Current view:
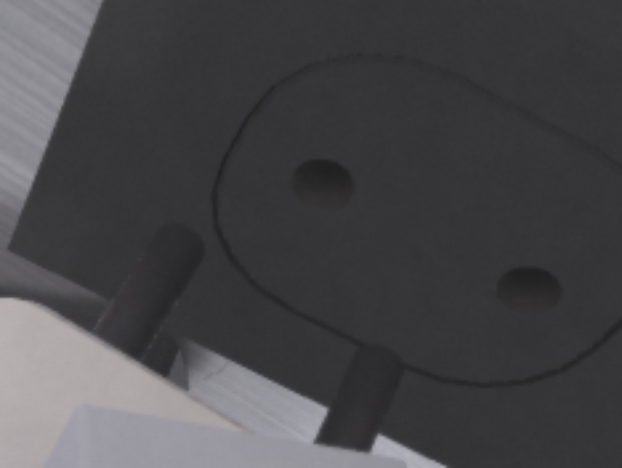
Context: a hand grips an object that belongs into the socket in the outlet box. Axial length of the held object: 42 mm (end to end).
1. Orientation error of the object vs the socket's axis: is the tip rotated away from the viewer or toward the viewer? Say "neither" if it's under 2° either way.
neither

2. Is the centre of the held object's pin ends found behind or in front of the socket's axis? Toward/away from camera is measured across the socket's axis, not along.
behind

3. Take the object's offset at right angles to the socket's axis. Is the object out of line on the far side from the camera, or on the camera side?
On the far side from the camera, 4.9 mm.

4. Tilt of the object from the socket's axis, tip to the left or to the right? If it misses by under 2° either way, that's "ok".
right

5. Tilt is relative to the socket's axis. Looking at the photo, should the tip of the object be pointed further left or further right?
It should be pointed further left.

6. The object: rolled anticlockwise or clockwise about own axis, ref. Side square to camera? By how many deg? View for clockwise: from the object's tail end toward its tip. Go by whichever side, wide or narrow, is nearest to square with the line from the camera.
clockwise, 5°
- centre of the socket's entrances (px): (426, 238)
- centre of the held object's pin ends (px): (281, 300)
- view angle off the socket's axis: 41°
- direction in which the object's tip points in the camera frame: [0.41, -0.72, 0.56]

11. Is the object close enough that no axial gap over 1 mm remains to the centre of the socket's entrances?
no
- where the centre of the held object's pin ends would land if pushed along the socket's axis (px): (298, 251)
